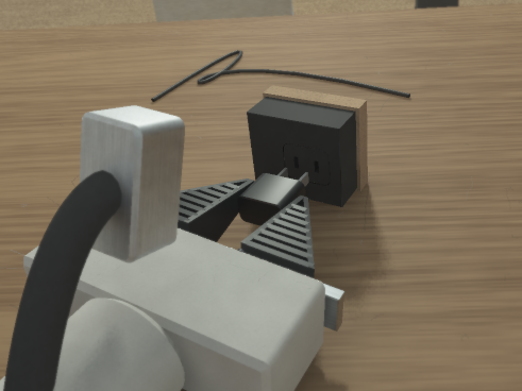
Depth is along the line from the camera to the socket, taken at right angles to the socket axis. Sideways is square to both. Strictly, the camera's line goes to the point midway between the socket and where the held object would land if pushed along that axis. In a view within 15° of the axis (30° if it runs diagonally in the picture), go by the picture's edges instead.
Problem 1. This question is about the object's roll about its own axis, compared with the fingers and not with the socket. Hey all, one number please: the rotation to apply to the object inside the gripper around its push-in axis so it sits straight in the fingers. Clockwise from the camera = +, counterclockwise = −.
5°
